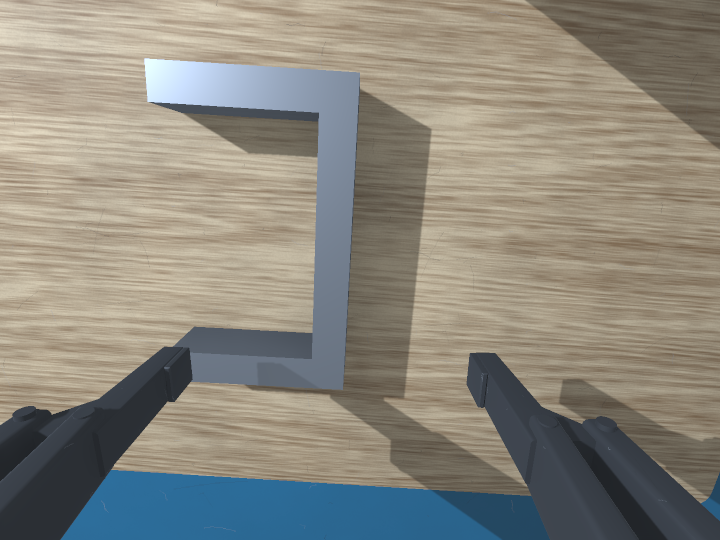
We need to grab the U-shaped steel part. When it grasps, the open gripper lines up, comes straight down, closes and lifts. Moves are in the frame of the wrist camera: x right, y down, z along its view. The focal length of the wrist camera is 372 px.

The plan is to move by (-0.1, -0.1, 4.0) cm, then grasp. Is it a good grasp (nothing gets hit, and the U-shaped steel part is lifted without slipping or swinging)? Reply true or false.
false

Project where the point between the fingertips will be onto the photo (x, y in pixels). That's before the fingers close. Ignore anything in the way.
(333, 343)

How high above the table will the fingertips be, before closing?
1.2 cm
